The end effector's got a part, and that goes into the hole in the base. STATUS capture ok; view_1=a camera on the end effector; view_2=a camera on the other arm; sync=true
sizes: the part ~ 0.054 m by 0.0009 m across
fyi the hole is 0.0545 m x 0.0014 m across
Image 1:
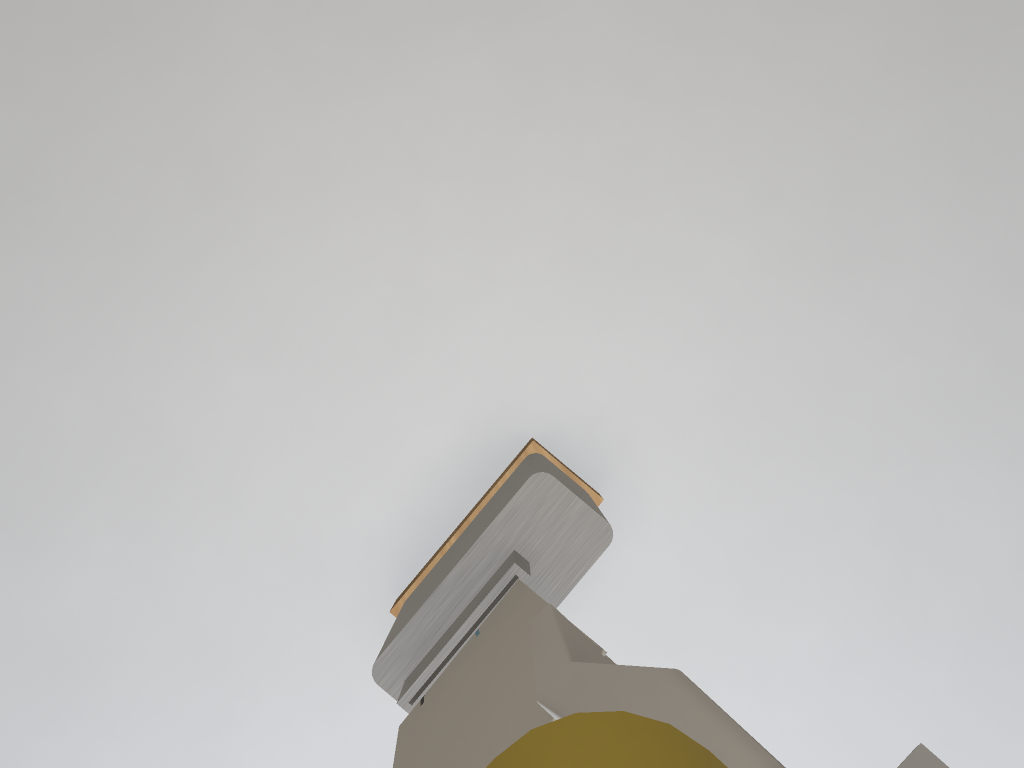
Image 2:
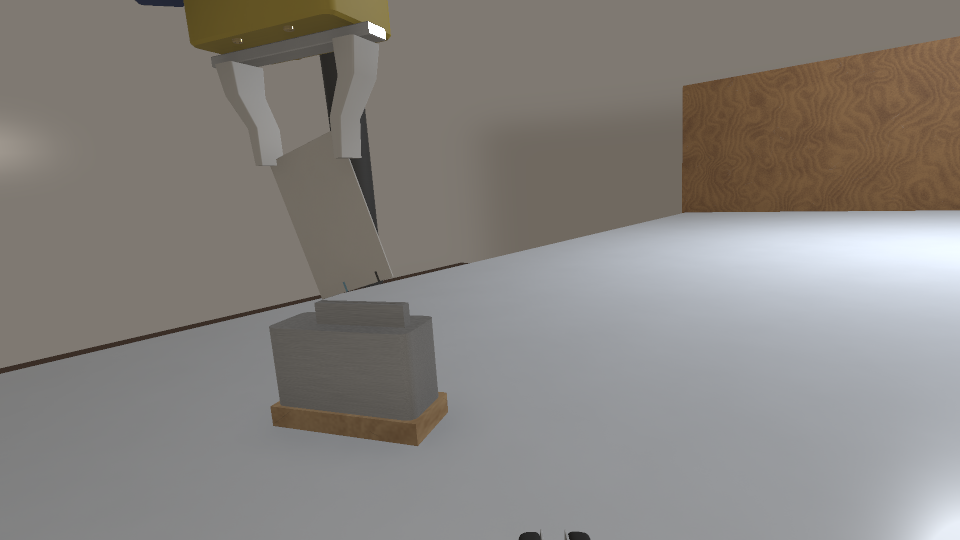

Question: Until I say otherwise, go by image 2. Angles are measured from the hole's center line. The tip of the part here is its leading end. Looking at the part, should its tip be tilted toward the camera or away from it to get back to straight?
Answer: away
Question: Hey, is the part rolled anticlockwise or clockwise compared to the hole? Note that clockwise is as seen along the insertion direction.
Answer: Clockwise
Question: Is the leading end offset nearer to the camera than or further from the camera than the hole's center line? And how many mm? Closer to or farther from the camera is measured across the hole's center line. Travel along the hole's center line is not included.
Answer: 0 mm
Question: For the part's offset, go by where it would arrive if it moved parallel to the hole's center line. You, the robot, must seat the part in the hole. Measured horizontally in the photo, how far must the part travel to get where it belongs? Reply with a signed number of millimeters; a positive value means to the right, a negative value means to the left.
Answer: +1 mm
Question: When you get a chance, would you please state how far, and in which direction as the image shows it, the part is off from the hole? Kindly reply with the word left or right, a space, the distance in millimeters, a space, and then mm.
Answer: left 1 mm
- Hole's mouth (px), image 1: (463, 639)
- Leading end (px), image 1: (462, 650)
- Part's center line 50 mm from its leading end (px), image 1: (475, 711)
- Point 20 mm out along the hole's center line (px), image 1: (457, 674)
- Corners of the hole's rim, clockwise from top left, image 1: (513, 576), (517, 579), (413, 703), (410, 700)
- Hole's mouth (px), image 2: (360, 302)
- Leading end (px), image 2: (356, 288)
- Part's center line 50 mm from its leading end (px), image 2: (325, 206)
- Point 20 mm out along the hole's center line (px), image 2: (356, 268)
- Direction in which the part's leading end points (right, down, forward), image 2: [0.33, 0.94, 0.10]
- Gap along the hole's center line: 8 mm
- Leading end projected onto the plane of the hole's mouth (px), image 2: (358, 302)
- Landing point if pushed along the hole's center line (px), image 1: (465, 636)
